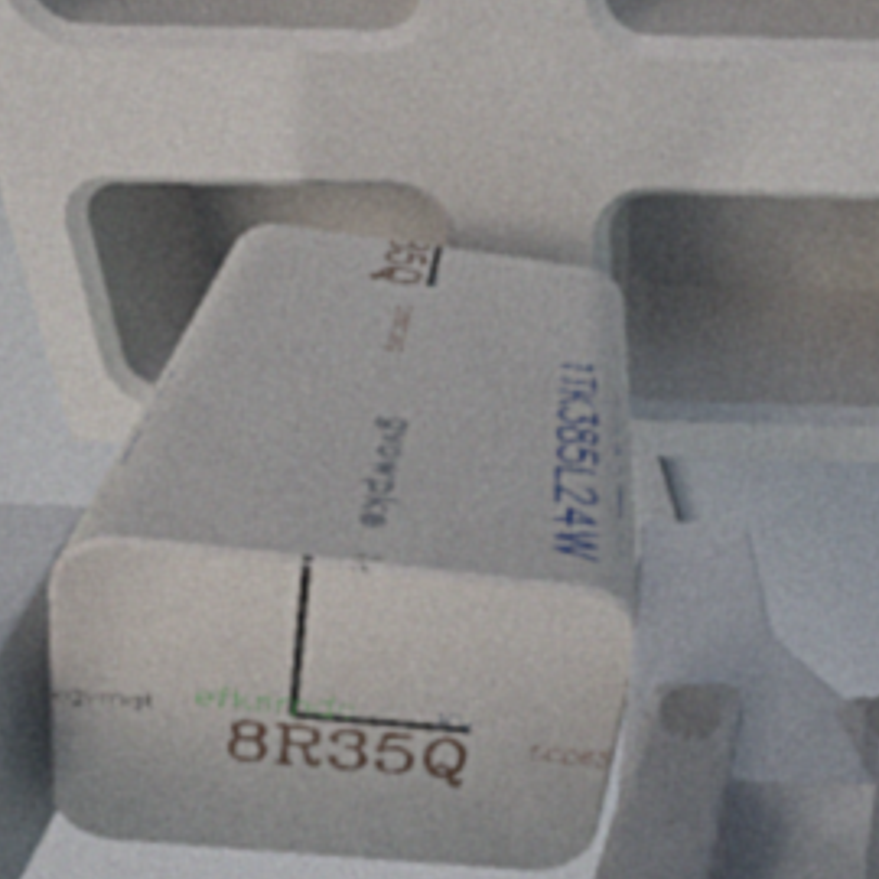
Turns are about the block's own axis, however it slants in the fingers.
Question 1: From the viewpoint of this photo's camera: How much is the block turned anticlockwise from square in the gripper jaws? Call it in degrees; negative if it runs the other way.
-10
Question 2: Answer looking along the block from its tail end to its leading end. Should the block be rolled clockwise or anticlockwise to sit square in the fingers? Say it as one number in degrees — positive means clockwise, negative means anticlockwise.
-10
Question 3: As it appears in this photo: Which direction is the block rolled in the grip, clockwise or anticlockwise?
clockwise
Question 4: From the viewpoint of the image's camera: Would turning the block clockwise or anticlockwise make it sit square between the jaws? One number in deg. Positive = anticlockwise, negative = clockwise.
10
